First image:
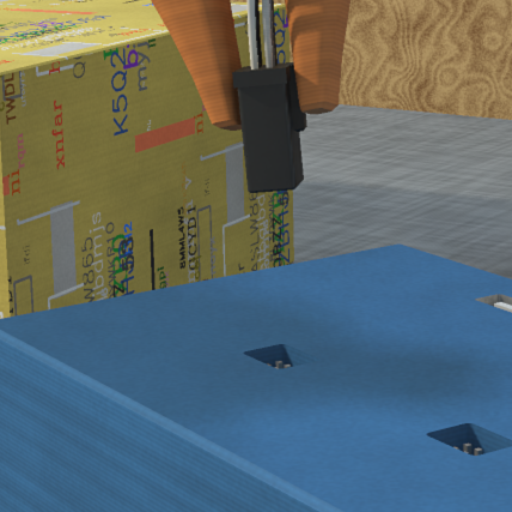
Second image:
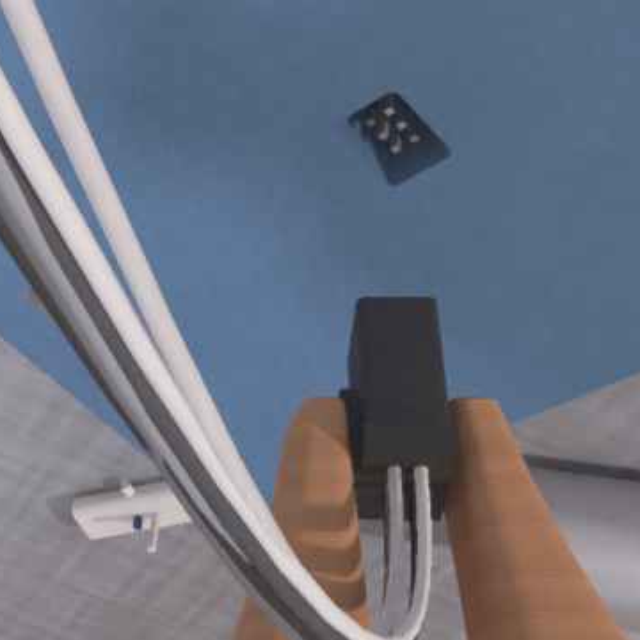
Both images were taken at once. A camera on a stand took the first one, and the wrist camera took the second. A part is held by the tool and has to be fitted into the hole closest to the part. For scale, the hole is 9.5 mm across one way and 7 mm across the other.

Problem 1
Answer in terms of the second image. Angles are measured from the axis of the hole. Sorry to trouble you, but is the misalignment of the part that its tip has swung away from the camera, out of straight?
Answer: No
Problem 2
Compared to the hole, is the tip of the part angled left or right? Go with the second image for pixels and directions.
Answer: Left.
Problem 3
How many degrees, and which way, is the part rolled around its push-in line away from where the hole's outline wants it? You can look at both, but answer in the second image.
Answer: 40.7° clockwise.
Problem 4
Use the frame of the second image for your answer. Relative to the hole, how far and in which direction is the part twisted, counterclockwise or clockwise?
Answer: It's twisted 40.7° clockwise.
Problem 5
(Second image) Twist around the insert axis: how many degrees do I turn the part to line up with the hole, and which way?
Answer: 40.7°, counterclockwise
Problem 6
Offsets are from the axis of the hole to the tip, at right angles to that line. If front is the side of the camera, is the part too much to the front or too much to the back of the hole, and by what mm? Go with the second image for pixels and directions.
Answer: Too much to the back, 2.4 mm.
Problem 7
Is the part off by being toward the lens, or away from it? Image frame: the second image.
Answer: Away from the lens, 2.4 mm.
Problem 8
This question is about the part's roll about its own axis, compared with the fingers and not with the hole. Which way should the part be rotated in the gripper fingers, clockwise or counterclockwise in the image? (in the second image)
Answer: Clockwise
